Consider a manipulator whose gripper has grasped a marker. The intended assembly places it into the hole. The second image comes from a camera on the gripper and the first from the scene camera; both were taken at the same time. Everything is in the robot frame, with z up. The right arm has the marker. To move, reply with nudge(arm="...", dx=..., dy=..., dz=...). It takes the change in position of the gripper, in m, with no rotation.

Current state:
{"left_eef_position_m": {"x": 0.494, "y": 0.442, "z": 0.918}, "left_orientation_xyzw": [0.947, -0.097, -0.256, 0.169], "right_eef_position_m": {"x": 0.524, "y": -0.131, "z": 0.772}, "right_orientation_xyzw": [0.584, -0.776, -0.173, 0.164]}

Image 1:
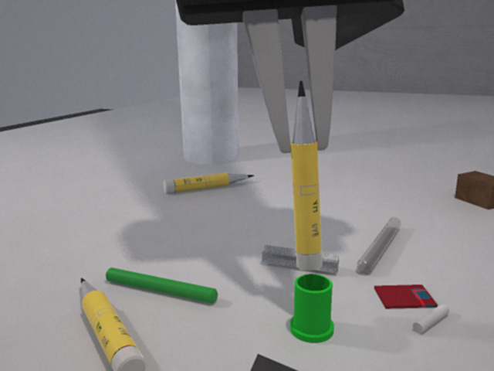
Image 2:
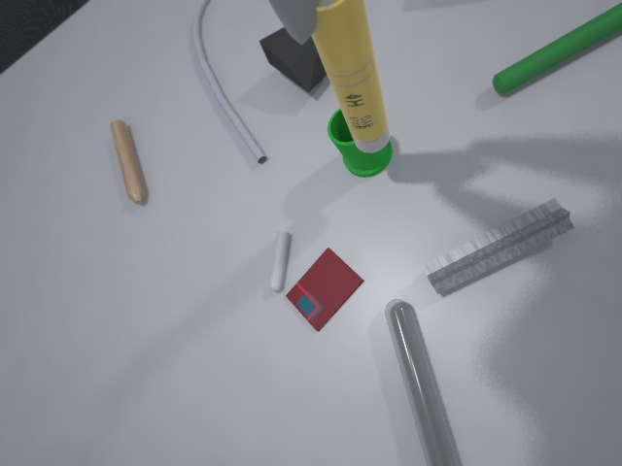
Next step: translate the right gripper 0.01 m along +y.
nudge(arm="right", dx=0.000, dy=0.010, dz=0.000)
